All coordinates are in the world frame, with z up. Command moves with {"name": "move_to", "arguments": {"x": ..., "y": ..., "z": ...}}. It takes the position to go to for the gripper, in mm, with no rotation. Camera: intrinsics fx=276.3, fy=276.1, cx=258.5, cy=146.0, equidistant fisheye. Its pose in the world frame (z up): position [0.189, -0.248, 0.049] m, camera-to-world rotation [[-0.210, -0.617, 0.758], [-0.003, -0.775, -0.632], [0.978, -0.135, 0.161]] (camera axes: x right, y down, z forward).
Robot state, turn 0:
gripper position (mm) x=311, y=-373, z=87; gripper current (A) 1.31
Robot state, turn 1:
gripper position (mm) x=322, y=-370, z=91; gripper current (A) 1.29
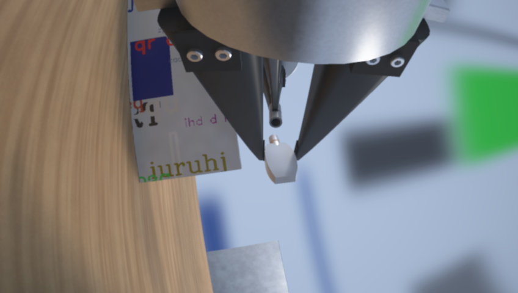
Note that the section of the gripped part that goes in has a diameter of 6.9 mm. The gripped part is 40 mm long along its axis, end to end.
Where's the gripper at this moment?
x=322, y=-370, z=91

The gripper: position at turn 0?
x=311, y=-373, z=87

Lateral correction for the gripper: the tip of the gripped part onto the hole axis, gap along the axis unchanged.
{"name": "move_to", "arguments": {"x": 321, "y": -370, "z": 93}}
